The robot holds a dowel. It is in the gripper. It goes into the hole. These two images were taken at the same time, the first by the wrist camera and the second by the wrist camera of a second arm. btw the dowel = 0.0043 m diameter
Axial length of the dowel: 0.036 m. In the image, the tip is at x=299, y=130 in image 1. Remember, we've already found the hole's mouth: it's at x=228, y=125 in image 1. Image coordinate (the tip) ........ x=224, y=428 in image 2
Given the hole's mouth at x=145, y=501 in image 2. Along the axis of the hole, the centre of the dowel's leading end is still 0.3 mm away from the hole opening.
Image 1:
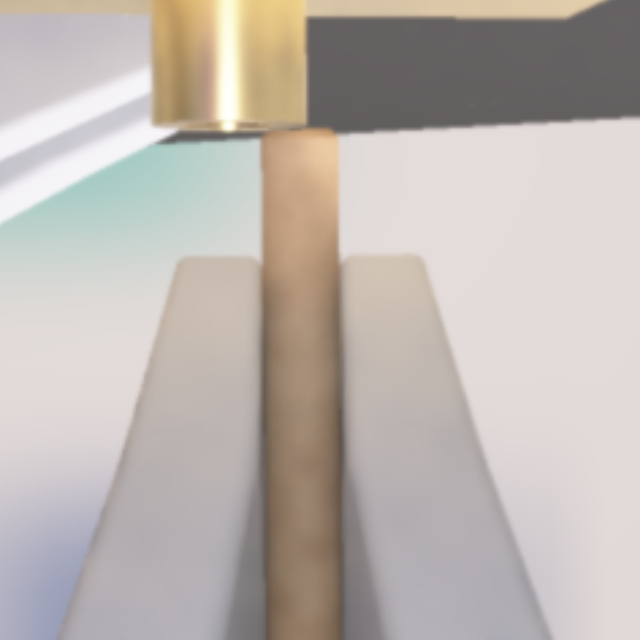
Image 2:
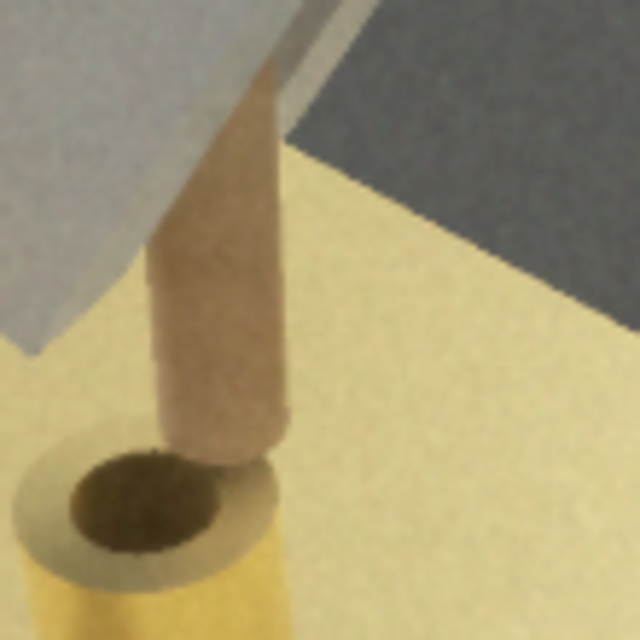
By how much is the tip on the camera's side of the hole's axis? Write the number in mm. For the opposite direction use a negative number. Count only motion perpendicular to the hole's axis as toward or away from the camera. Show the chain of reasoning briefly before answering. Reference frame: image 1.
Image 1: tip at x=299, y=130, hole at x=228, y=125
Image 2: tip at x=224, y=428, hole at x=145, y=501
Let g be the gap along the axis, d the offset away from image 1's camera, and s the offset to the right in image 1
s ≈ 3.9 mm
In image 1 it looks 0.3 mm out along the axis: 1.0 g + 0.07 d = 0.3
In image 2 it looks 2.9 mm across the axis (right is positive): 0.72 d + 0.7 s = 2.9
Solving: g = 0.3 mm, d = 0.2 mm
Answer: -0.2

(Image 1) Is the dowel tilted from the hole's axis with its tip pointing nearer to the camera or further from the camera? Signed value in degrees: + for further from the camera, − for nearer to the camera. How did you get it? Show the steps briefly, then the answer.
If it were straight, the dowel would be seen about 86° from end-on
It's seen about 90° from end-on
Its rear end leans 90 - 86 = 4° further from the camera, so its tip points nearer to the camera
Answer: -4

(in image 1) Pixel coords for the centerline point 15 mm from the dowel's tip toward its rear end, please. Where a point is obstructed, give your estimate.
x=302, y=402

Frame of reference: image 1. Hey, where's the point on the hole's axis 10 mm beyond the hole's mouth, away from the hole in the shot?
x=229, y=307

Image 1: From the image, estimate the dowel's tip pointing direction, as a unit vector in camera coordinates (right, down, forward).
[-0.01, -1.00, 0.02]

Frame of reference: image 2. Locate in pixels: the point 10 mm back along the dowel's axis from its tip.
x=210, y=194

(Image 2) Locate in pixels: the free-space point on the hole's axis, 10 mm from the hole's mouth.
x=110, y=260

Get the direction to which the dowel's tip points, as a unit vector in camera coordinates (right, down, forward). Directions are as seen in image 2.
[-0.04, 0.69, 0.73]

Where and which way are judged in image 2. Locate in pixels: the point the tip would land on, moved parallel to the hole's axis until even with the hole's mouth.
x=225, y=434

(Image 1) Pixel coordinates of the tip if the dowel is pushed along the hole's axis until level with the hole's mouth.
x=299, y=125

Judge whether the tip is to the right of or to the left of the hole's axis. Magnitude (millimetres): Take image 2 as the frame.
2.8 mm right

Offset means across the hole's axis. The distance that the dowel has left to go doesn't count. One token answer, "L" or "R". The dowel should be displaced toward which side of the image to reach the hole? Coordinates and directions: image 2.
L
